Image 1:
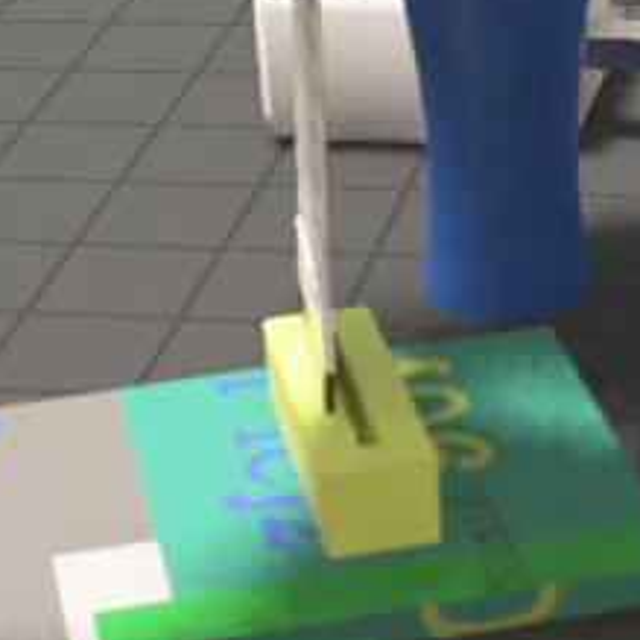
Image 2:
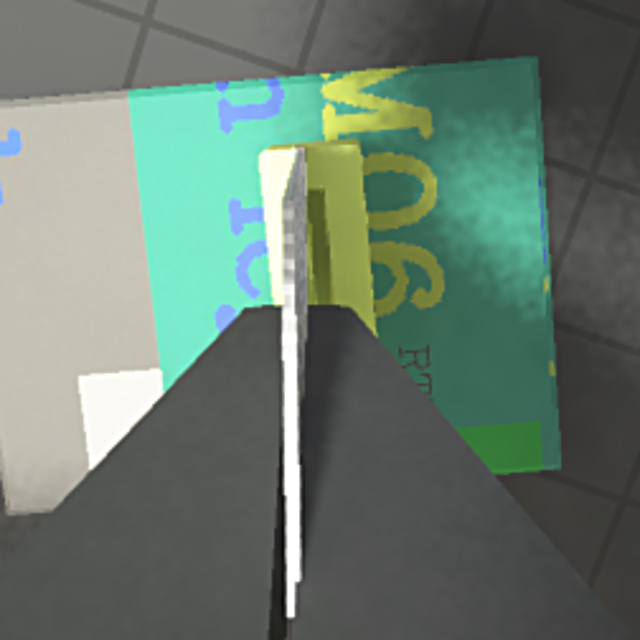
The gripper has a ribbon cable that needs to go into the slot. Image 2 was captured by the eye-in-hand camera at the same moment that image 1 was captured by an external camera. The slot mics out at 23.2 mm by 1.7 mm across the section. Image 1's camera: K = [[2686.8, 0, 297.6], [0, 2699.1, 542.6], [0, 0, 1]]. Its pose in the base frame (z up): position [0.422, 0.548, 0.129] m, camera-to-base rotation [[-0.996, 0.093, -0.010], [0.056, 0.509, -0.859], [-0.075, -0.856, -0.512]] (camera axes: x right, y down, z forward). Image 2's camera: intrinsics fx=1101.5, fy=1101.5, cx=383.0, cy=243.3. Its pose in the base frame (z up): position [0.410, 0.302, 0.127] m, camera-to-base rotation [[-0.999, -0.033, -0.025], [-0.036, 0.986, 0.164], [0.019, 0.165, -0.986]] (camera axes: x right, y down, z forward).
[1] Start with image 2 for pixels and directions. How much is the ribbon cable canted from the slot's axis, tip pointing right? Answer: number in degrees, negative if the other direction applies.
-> -3

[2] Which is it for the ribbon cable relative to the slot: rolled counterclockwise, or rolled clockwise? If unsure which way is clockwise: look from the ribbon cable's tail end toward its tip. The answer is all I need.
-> clockwise

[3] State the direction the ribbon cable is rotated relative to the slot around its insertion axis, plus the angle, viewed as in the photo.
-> clockwise, 4°

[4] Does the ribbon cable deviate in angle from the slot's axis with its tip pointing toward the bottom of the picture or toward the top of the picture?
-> down

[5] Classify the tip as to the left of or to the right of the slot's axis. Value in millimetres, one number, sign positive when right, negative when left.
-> -2

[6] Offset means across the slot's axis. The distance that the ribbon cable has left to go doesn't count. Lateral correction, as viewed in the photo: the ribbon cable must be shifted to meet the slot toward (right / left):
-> Right

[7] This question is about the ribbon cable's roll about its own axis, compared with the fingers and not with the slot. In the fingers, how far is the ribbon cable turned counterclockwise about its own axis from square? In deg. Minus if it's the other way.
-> 0

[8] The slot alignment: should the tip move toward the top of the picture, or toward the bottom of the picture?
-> down
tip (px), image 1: x=317, y=360
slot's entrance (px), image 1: x=346, y=386
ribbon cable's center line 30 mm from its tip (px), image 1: x=307, y=52
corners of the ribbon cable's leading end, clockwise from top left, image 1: x=300, y=312, x=311, y=311, x=335, y=412, x=324, y=413
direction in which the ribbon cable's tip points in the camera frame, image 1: [0.03, 0.87, 0.48]
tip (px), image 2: x=302, y=253
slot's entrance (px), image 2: x=323, y=298
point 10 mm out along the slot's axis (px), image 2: x=319, y=320
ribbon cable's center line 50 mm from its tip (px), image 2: x=293, y=376
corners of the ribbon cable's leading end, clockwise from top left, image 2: x=295, y=145, x=305, y=145, x=308, y=359, x=298, y=359
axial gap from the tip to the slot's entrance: 0 mm
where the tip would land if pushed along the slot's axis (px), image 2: x=302, y=253
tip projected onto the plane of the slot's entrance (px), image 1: x=317, y=365

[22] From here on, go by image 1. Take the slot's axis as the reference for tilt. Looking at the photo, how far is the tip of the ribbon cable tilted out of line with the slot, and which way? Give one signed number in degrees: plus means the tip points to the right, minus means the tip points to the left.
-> -2°

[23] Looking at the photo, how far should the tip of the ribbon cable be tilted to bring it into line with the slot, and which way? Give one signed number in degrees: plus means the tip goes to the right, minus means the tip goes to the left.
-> 2°

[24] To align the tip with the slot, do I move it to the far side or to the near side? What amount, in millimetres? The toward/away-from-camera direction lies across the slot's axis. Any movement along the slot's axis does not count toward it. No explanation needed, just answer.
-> near side, 5 mm

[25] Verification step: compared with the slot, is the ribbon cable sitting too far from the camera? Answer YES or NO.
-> YES
